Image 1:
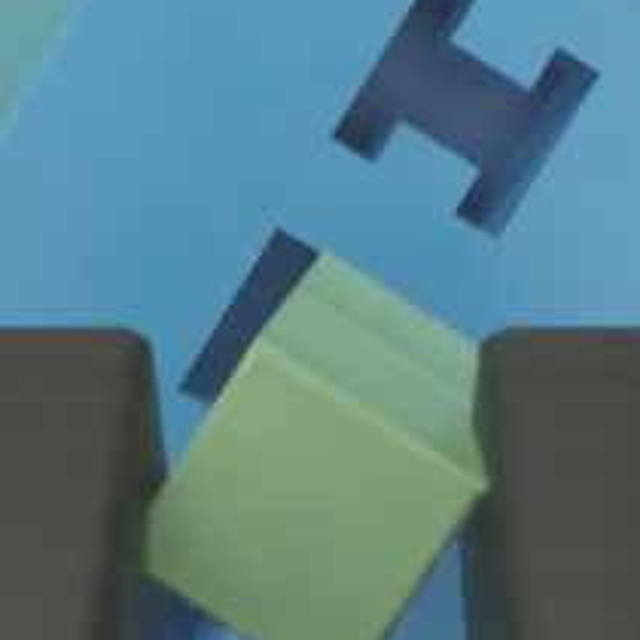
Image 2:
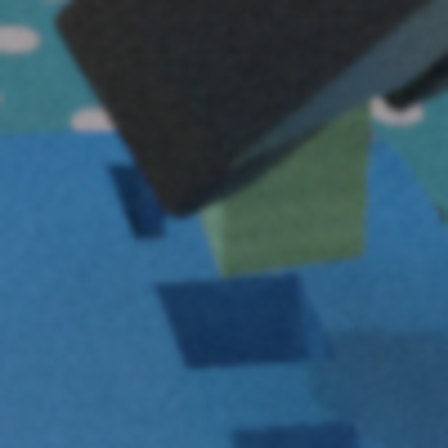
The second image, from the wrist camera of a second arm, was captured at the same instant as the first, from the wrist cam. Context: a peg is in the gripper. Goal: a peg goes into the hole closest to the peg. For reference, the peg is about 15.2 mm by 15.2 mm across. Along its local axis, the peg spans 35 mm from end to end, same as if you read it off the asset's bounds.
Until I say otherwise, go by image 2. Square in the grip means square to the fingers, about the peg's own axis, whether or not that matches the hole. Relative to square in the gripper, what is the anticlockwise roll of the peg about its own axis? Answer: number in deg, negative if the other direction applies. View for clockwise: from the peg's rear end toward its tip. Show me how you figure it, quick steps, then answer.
Across its tip, its midline runs from [210, 236] to [339, 217]
Square in the fingers, that would run from [228, 256] to [320, 197]
So it's rolled about 32° clockwise
Answer: -32
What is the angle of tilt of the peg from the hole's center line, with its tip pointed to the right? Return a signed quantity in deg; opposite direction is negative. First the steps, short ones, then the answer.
Tip at [275, 226]
10 mm back along its center line: [276, 151]
If it were straight, that would be at [284, 145]
The difference has a component of 6.6 px to the left
At about 9.62 px/mm, that's 6.6 / 9.62 = 0.7 mm
Its rear end leans asin(0.7 / 10) = 4° that way, so its tip points to the right
Answer: 4
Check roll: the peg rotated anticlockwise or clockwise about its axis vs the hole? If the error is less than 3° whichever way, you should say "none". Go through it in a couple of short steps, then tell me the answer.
Across its tip, its midline runs from [210, 236] to [339, 217]
Matched to the hole, that would run from [210, 236] to [339, 217]
So it's rolled about 0°
Answer: none
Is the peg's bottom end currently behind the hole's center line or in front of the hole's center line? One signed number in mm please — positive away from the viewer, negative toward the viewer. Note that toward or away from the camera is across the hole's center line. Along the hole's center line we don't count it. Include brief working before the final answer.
Tip at [275, 226], hole at [243, 320]
Gap along the axis ≈ 10.3 mm
Pushed straight in, it lands at [266, 307]
Its miss has a component of 15.5 px away from the viewer
Scale that way ≈ 5.14 px/mm
Offset = 15.5 / 5.14 = 3.0 mm
Answer: 3.0
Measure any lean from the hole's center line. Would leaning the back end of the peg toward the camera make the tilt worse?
Yes
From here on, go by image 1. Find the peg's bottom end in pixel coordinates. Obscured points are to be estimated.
[357, 380]
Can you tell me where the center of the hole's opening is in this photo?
[309, 358]
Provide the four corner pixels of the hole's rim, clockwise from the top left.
[277, 226], [441, 326], [340, 488], [176, 390]
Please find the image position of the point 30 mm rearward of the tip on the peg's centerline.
[310, 499]
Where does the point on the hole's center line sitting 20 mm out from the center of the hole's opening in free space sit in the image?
[311, 412]
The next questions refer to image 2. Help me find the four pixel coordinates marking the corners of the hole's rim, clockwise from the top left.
[152, 283], [297, 273], [338, 358], [186, 370]
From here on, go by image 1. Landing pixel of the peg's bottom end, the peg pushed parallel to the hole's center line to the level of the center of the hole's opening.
[352, 355]
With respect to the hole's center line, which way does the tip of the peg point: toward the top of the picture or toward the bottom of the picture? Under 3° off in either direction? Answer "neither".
neither
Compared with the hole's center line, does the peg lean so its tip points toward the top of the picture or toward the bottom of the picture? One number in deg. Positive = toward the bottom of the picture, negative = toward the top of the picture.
-1
